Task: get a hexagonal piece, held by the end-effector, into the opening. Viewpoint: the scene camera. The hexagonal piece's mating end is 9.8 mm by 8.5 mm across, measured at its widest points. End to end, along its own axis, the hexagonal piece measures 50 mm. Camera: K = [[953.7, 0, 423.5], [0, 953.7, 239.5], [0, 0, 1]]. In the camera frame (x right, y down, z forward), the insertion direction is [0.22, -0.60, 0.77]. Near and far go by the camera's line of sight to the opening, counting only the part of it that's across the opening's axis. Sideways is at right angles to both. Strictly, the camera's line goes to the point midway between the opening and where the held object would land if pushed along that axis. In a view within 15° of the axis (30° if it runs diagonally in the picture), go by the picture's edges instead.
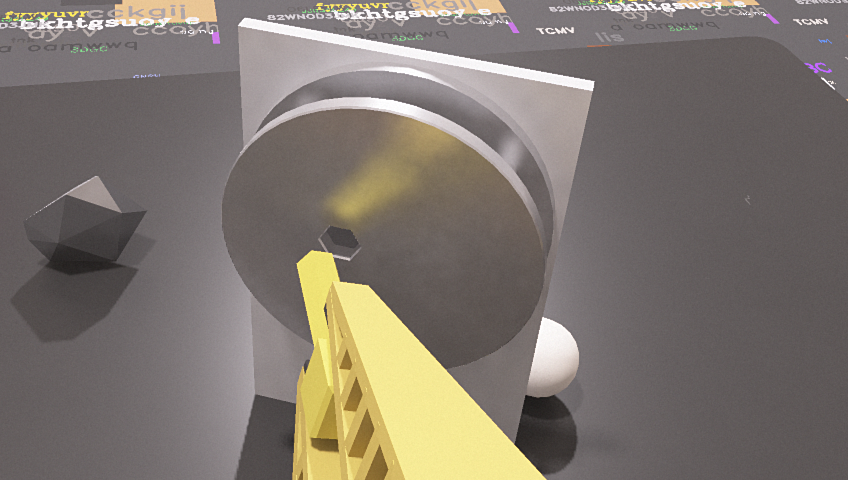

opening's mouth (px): (339, 243)
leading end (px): (316, 266)
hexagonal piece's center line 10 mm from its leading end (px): (323, 292)
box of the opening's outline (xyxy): [320, 227, 358, 258]
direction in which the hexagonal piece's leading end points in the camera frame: [-0.23, -0.57, 0.79]
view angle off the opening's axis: 42.1°
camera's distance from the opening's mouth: 22.8 cm
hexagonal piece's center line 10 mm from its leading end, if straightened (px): (303, 293)
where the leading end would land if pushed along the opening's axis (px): (327, 244)
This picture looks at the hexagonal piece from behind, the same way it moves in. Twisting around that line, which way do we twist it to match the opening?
Counterclockwise.
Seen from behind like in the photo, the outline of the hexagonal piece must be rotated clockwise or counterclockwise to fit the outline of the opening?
counterclockwise
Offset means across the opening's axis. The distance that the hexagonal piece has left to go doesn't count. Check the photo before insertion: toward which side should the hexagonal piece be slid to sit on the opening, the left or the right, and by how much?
The right, 2 mm
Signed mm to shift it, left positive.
-2 mm
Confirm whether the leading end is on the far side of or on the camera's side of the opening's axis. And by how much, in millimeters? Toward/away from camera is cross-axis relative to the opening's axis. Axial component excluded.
far side, 2 mm
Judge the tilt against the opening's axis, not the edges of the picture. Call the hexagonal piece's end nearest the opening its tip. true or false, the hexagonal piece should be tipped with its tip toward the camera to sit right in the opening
true
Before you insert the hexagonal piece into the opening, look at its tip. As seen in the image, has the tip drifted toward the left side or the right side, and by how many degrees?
The left side, 22.8 degrees
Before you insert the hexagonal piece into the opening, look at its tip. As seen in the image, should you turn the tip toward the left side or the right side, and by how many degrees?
The right side, 22.8 degrees
